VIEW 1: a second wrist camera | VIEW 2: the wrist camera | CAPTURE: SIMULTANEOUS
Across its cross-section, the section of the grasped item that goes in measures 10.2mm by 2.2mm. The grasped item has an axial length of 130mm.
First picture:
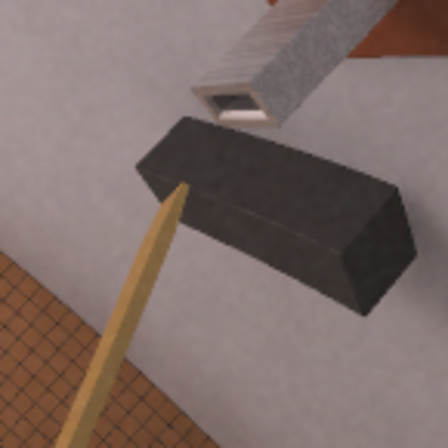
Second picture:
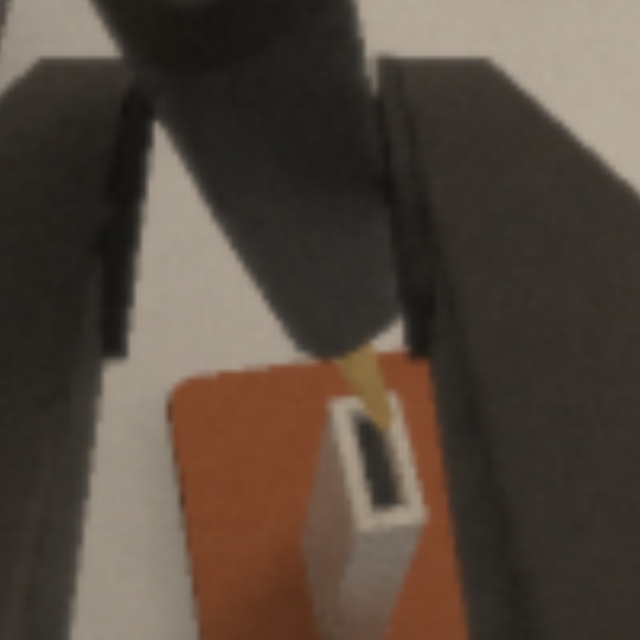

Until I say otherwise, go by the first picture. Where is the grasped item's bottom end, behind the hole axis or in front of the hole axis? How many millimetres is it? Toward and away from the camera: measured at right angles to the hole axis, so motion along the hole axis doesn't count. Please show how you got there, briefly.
The first picture: leading end at x=174, y=195, hole at x=233, y=106
The second picture: leading end at x=362, y=389, hole at x=377, y=459
Let g be the gap along the axis, d the offset away from the first picture's camera, and s the offset to the right in the first picture
s ≈ 2.8 mm
In the first picture it looks 16.3 mm out along the axis: 0.89 g + 0.45 d - 0.01 s = 16.3
In the second picture it looks -3.6 mm across the axis (right is positive): -0.77 d - 0.64 s = -3.6
Solving: g = 17.2 mm, d = 2.3 mm
Answer: behind, 2.3 mm

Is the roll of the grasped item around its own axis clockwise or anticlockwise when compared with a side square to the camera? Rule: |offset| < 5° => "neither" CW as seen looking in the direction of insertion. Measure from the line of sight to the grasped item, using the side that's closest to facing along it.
clockwise

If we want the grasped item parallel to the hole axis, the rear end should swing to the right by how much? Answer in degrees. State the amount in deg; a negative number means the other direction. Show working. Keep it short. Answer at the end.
Leading end at x=174, y=195
30 mm back along its center line: x=102, y=371
If it were straight, that would be at x=43, y=337
The difference has a component of 64.6 px to the right
At about 6.99 px/mm, that's 64.6 / 6.99 = 9.2 mm
Its rear end leans asin(9.2 / 30) = 18° that way, so its leading end points to the left
Answer: -18

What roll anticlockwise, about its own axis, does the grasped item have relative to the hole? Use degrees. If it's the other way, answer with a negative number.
22

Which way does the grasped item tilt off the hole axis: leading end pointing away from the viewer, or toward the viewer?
away

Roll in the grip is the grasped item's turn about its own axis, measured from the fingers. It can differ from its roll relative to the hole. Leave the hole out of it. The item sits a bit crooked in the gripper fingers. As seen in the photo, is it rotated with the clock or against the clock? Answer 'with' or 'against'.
against

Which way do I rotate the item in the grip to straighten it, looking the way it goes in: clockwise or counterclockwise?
clockwise

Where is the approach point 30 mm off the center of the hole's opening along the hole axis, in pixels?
x=107, y=238

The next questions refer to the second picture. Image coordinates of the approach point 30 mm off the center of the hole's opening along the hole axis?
x=410, y=338

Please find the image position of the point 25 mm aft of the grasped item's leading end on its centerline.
x=346, y=349

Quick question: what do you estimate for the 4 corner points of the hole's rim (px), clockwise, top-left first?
x=354, y=417, x=380, y=413, x=401, y=502, x=373, y=506

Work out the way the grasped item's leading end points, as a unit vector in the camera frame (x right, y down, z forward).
[0.12, 0.37, 0.92]

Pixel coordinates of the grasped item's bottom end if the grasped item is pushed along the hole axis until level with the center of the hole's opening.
x=346, y=455

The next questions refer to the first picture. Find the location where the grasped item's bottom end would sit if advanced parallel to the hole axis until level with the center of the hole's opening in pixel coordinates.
x=242, y=123

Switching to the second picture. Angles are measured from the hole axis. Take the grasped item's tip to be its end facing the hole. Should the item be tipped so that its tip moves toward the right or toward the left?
Its tip should move toward the left.

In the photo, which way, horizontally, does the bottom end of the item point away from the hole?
Right
